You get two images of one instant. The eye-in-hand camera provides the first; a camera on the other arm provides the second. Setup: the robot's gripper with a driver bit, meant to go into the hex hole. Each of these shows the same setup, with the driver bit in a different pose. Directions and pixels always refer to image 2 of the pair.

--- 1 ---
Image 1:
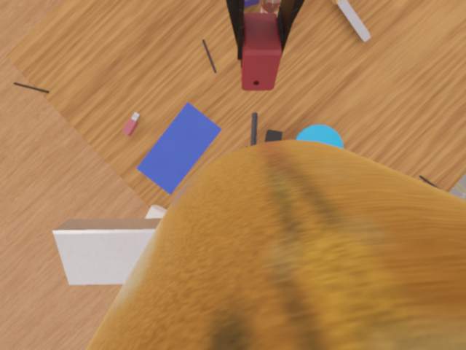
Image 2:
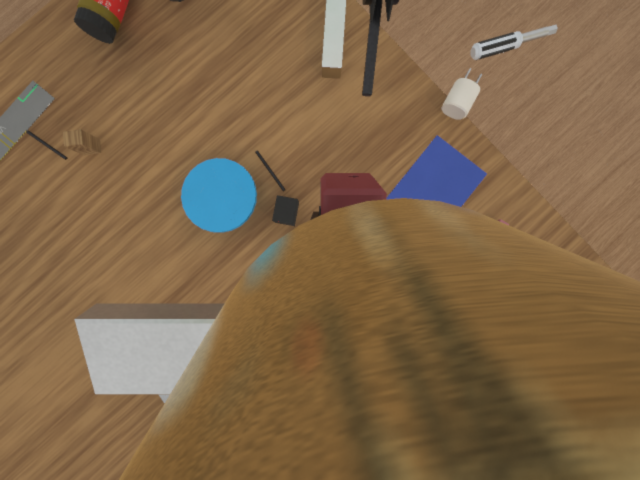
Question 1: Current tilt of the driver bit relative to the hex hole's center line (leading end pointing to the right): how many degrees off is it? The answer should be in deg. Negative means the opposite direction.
-3
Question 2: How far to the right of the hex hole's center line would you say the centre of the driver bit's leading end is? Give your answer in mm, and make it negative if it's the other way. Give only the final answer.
3
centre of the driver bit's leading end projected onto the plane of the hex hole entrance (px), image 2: [362, 178]
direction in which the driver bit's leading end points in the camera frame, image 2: [-0.08, 0.97, 0.24]

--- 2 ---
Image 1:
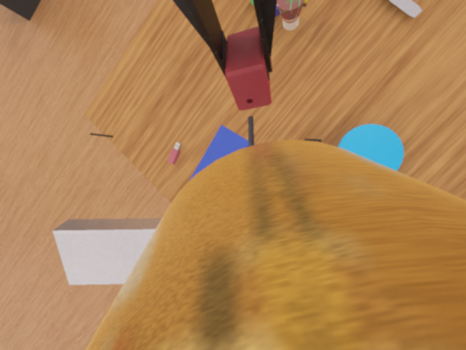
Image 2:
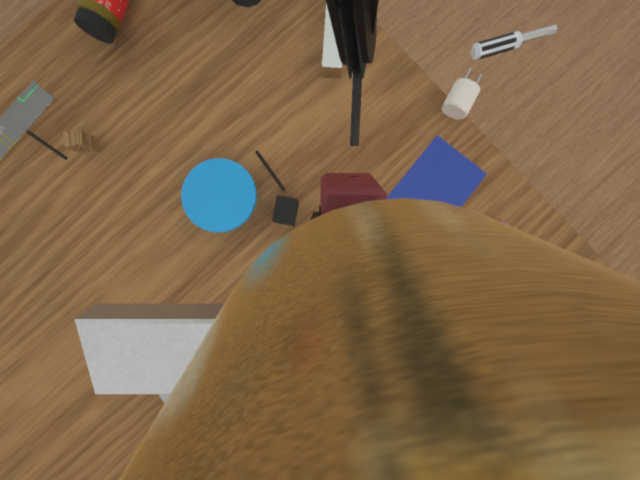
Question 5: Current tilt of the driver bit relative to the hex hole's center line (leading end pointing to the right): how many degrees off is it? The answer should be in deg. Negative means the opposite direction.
0
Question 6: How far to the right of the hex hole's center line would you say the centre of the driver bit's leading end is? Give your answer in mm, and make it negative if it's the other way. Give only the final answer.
0
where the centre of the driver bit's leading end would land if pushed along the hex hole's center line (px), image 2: [353, 175]
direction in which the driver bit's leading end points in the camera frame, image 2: [-0.01, 0.94, 0.35]

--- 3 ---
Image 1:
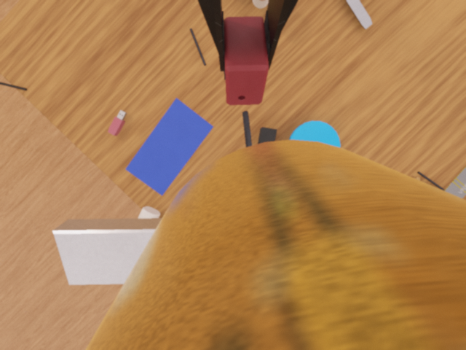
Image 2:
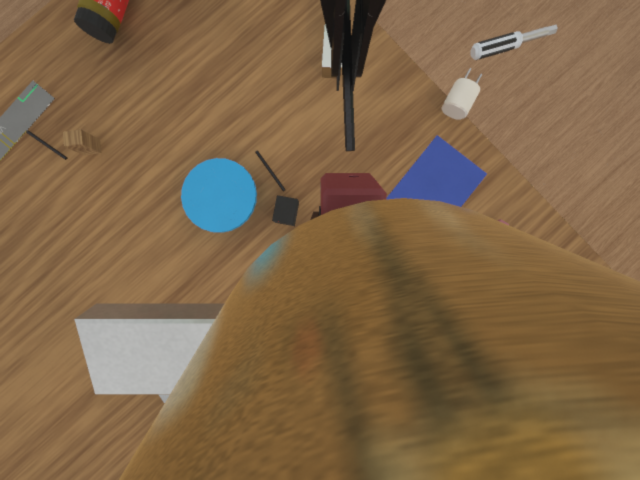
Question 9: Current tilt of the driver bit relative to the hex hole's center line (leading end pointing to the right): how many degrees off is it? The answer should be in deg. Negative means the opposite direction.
5
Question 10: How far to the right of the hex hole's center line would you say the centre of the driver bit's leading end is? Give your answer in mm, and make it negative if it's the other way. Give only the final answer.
-2
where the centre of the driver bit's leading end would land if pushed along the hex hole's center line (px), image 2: [349, 176]
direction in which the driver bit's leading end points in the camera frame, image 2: [0.06, 0.97, 0.23]
